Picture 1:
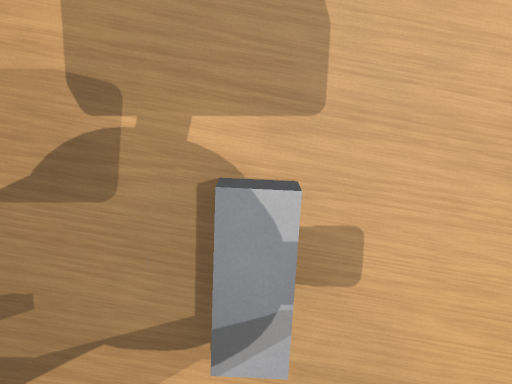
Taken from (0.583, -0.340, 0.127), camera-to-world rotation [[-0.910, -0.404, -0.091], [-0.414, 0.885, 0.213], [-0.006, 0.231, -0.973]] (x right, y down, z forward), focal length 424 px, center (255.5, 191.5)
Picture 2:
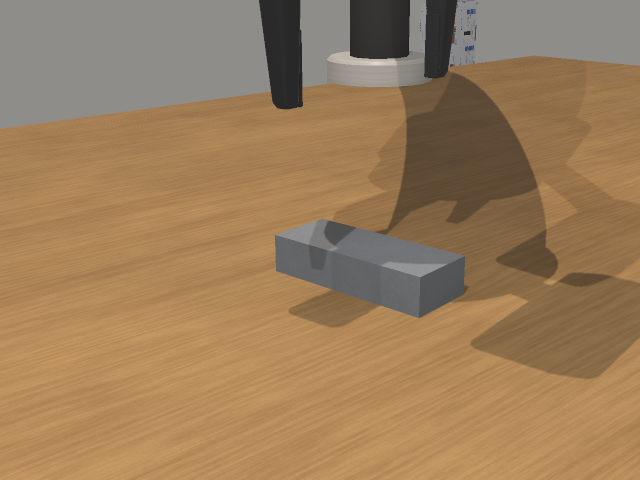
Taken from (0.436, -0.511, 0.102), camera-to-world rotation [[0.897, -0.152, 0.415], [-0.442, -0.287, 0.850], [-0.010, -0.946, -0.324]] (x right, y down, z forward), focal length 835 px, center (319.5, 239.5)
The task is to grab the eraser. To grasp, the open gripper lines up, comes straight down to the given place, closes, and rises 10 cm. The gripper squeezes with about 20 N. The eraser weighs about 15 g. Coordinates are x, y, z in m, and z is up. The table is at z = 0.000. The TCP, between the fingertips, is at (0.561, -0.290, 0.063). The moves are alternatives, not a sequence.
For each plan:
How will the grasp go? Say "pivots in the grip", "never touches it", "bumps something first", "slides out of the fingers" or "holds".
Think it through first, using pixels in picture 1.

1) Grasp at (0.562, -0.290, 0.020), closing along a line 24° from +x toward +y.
Open fingertips: (131, 295) and (376, 298)
Their height above the table: 0.020 m
Way in: clear.
Between the pads: nothing. They close 0.007 m short of it.
Answer: never touches it

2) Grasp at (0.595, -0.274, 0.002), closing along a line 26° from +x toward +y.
Open fingertips: (34, 272) and (244, 267)
Their height above the table: 0.002 m
Way in: a finger hits the eraser at (244, 274).
Answer: bumps something first

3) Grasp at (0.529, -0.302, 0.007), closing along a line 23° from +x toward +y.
Open fingertips: (259, 279) and (478, 285)
Their height above the table: 0.007 m
Way in: a finger hits the eraser at (258, 295).
Answer: bumps something first

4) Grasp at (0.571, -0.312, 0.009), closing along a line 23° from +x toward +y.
Open fingertips: (141, 198) and (374, 204)
Their height above the table: 0.009 m
Way in: clear.
The fingers overlap it by 0.004 m from their tips.
Width at the pads: 0.023 m
Once gripped, the pads press on it head-on.
Weight: about 15 g
Center of mass: (253, 279), 0.025 m horizontally from the middle of where it's gripped
The pads can hold that.
Answer: holds

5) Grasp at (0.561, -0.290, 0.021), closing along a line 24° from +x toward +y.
Open fingertips: (132, 295) and (378, 299)
Their height above the table: 0.021 m
Way in: clear.
Between the pads: nothing. They close 0.008 m short of it.
Answer: never touches it
